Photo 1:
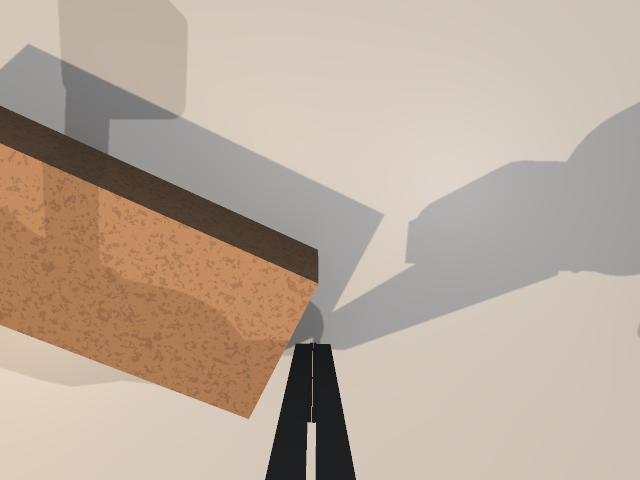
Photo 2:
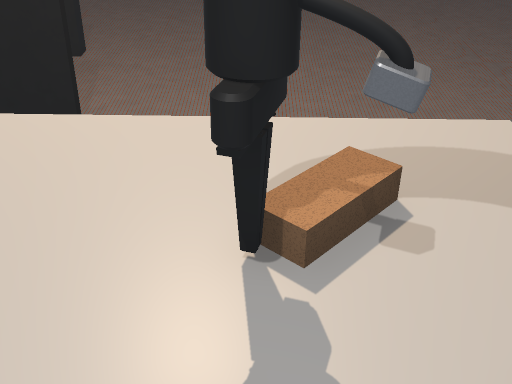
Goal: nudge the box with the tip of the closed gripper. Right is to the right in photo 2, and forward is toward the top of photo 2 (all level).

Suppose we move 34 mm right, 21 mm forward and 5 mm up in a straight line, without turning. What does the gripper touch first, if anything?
The box
